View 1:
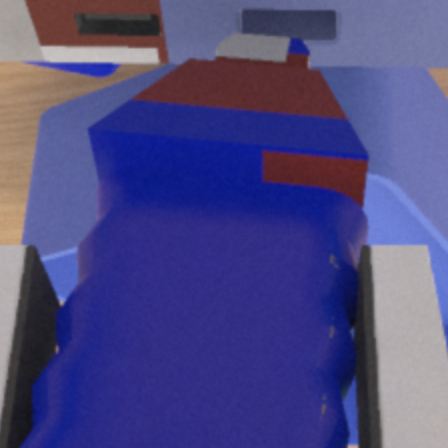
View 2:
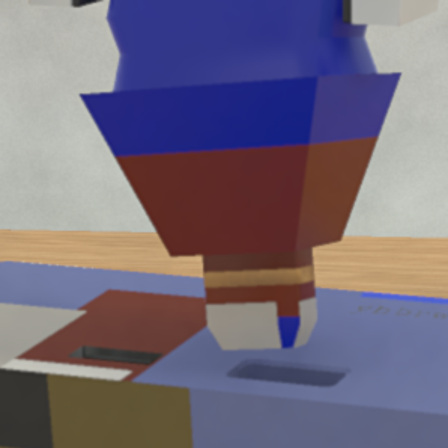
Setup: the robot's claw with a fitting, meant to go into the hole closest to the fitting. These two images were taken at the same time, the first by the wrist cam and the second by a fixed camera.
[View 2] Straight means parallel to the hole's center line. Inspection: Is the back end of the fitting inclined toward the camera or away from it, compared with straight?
The back end is inclined 12.8° away from the camera.
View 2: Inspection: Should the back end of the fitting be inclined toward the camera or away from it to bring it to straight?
The back end should be inclined 12.8° toward the camera.
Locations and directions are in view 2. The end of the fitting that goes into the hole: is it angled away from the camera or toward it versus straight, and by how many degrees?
Toward the camera, 12.8°
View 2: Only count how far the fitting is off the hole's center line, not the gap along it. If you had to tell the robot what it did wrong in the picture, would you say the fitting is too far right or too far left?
I'd say it's too far left.
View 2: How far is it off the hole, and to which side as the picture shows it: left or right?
3 mm to the left
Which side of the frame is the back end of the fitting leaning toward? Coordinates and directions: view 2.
Left
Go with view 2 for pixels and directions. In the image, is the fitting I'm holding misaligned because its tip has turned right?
Yes
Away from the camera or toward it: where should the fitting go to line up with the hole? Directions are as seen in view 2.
Toward it
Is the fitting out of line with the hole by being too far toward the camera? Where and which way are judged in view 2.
No
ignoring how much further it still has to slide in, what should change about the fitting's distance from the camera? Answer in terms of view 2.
make it closer
